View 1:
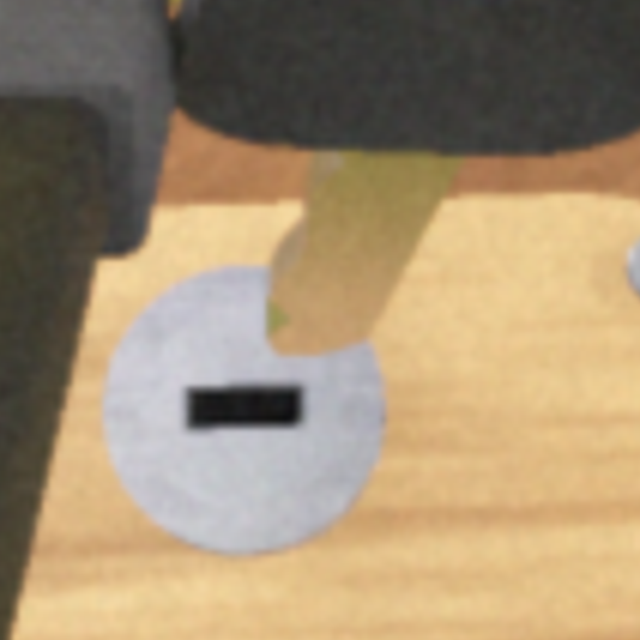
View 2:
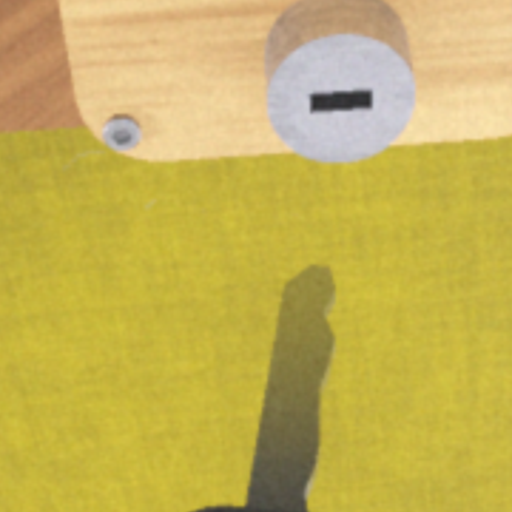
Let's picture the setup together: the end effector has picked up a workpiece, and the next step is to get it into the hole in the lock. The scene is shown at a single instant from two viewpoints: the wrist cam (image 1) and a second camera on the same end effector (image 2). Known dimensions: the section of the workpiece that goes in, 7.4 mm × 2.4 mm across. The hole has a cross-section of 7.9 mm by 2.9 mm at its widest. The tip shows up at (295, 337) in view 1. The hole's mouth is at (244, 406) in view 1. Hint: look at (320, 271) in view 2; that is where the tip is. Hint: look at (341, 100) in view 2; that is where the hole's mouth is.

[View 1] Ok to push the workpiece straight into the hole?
Not yet. Swing the workpiece's tail end 10° left and 14° down in the image, pivoting on its tip. Move the workpiece 4.1 mm left and 1.7 mm down in the image. Then push it straight in.
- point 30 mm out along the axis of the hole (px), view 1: (224, 367)
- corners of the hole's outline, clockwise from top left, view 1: (184, 386), (303, 382), (304, 426), (184, 431)
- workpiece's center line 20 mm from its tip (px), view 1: (356, 209)
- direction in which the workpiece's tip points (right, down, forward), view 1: [-0.21, 0.51, 0.83]
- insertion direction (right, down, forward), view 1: [-0.03, 0.29, 0.96]
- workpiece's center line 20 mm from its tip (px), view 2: (295, 422)
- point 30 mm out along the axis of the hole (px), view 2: (355, 255)
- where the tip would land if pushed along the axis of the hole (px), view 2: (308, 113)
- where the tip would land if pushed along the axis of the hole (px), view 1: (306, 380)
